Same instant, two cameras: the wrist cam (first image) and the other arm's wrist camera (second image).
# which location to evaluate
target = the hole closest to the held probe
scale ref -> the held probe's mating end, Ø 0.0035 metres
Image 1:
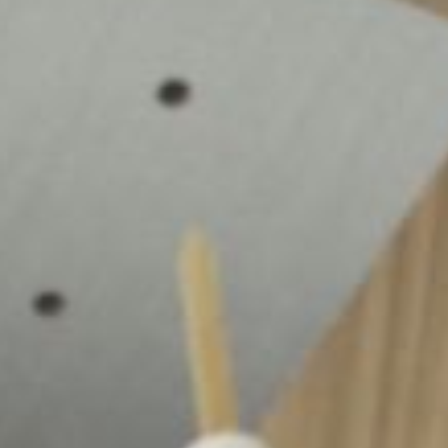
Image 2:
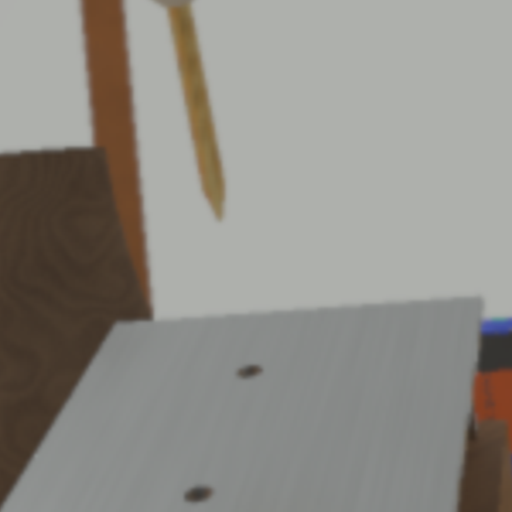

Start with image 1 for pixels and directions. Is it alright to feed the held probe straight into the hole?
Yes. It's lined up and straight, so push it straight in.
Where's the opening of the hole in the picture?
(174, 93)
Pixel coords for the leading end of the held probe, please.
(192, 227)
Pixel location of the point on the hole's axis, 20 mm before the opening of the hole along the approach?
(189, 203)
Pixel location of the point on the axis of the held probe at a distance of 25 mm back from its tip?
(215, 397)
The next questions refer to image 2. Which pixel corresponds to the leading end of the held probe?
(220, 221)
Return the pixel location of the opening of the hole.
(249, 371)
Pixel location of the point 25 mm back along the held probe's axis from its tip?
(187, 53)
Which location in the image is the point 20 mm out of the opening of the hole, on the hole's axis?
(225, 247)
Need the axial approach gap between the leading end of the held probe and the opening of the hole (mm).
24 mm
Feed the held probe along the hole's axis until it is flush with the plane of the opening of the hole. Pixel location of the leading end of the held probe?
(249, 371)
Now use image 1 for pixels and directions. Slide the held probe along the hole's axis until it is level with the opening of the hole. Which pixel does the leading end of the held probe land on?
(174, 93)
